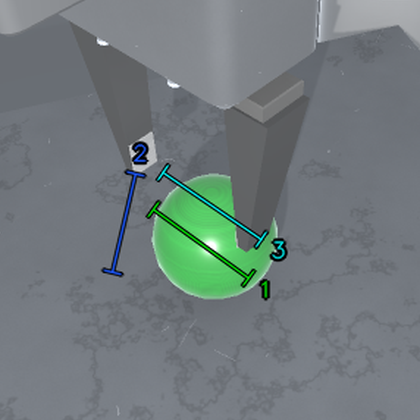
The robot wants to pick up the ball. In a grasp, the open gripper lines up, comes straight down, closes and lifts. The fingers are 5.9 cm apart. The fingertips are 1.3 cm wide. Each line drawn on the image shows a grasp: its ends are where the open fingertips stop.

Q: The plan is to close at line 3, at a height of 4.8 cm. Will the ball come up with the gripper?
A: No.
